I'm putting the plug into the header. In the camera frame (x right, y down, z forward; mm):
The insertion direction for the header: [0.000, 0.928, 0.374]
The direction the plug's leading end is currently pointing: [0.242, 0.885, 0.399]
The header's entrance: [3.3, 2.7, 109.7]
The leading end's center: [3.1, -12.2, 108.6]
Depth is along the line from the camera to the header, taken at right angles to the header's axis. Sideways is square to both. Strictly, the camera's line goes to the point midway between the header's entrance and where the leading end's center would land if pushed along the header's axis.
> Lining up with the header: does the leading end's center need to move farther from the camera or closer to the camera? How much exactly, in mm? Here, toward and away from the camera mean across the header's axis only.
5 mm closer
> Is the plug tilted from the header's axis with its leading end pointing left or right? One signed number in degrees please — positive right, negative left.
14
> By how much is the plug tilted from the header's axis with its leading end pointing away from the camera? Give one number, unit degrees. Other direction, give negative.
3
